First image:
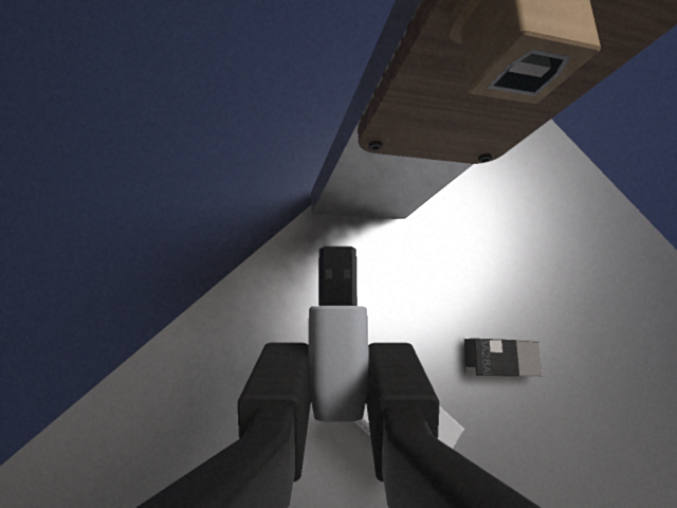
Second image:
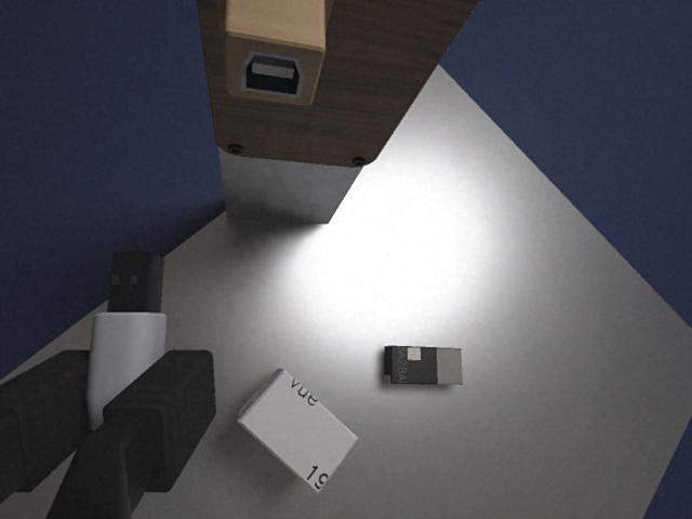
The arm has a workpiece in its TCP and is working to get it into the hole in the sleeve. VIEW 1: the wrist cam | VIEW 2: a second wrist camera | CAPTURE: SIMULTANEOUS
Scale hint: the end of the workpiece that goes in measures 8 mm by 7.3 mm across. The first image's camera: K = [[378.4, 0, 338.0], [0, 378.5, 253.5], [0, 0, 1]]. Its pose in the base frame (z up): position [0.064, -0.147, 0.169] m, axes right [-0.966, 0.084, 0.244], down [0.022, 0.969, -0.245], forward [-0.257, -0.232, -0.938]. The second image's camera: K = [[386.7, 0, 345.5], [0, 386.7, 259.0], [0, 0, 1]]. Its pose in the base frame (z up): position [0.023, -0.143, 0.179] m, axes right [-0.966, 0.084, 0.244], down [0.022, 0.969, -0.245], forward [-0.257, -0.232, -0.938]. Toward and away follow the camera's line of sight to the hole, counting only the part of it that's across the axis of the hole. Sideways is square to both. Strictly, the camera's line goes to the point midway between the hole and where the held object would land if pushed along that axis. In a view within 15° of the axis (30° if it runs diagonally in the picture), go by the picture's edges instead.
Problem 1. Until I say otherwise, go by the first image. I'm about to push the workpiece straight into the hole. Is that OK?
Not yet. Swing the workpiece's rear end 2° to the right and 5° nearer to the camera, pivoting on its tip. Twist it 14° clockwise, as seen from its rear end. Move the workpiece 37 mm to the right and 16 mm nearer to the camera. Then guide it straight in.
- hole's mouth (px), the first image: [530, 73]
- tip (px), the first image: [337, 248]
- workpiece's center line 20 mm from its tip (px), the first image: [338, 346]
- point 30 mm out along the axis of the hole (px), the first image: [561, 252]
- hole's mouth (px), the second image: [273, 75]
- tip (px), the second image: [137, 254]
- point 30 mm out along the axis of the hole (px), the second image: [268, 257]
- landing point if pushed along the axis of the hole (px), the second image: [148, 156]
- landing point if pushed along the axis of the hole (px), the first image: [335, 153]
